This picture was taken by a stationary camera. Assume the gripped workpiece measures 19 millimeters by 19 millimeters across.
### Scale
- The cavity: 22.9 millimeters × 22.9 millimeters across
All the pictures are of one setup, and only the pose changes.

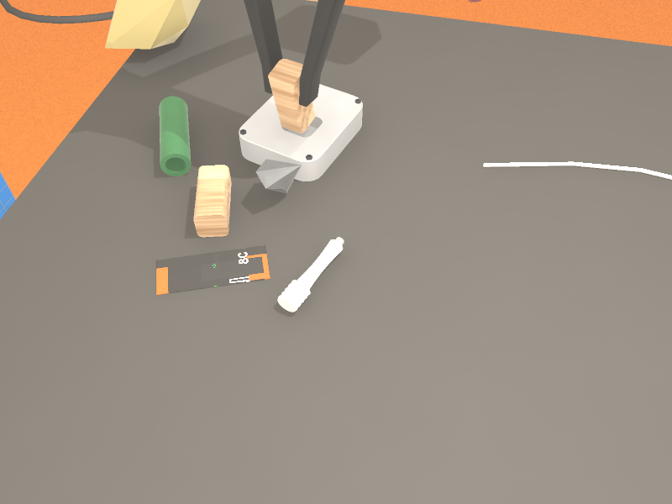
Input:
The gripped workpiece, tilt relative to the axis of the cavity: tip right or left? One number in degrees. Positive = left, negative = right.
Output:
-7
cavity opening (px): (302, 124)

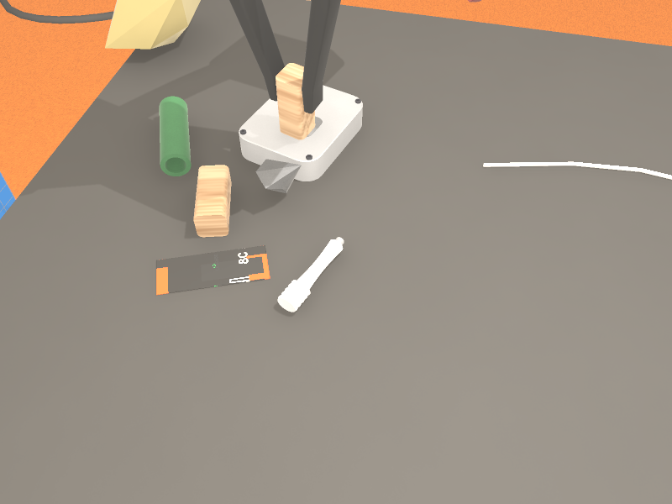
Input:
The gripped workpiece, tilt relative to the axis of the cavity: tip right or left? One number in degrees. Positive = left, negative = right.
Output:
0
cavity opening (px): (302, 124)

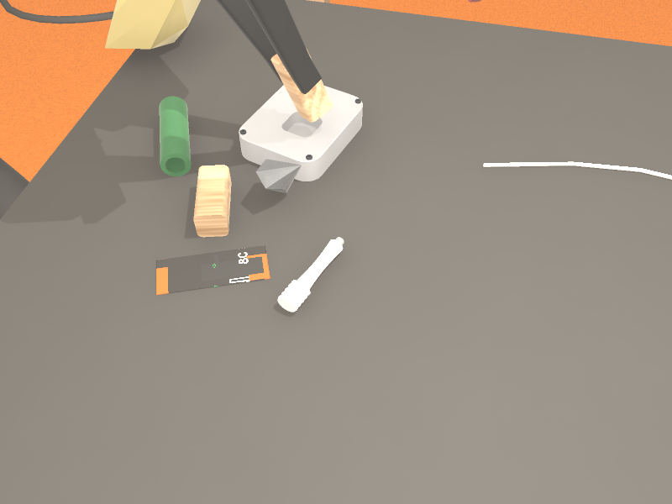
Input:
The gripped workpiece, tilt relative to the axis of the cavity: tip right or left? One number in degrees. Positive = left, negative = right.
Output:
-21
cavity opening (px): (302, 124)

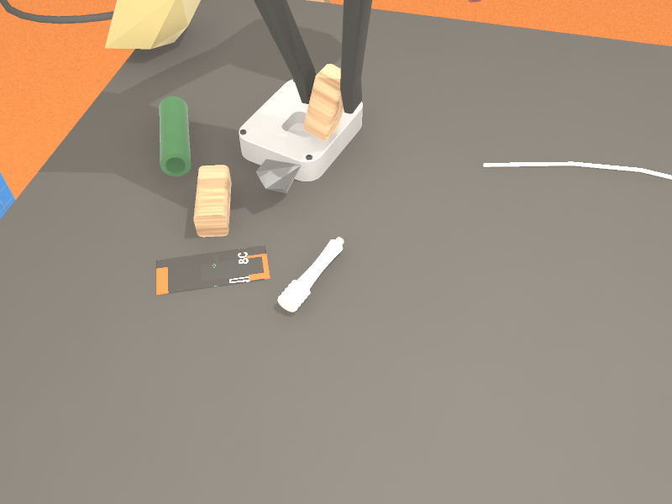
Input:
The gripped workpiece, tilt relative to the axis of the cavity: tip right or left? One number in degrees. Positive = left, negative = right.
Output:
+12
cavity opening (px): (302, 124)
